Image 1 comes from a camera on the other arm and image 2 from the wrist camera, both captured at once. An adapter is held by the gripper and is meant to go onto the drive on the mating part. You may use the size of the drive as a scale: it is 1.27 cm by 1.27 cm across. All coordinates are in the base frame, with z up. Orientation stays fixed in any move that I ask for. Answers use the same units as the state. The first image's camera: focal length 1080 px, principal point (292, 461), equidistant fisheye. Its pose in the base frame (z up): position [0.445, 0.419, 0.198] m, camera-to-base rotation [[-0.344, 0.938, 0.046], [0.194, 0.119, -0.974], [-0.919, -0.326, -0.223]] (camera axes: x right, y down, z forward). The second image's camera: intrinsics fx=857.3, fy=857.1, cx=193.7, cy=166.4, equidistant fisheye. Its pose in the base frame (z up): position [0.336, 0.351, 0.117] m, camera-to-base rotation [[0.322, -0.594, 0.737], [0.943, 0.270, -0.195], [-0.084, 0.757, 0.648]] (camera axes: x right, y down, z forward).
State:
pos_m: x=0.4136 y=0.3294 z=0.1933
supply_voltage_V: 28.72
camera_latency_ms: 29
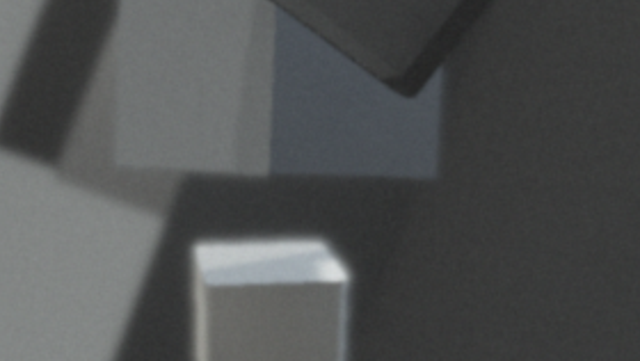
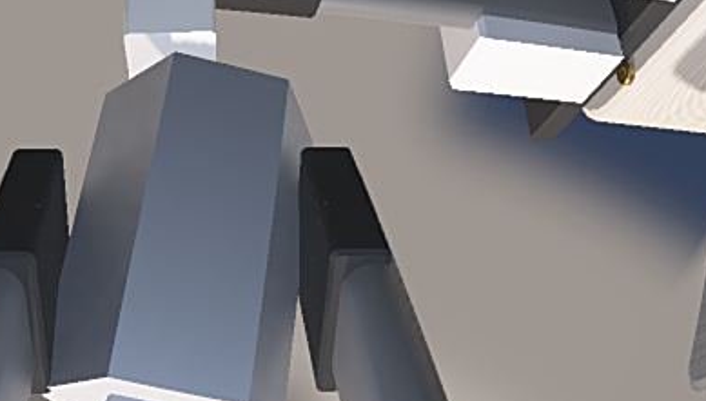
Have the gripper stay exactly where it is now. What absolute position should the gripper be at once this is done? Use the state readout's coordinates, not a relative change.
x=0.4136 y=0.3294 z=0.1933
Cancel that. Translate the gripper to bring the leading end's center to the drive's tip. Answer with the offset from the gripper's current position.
x=0.0067 y=-0.0085 z=-0.0031
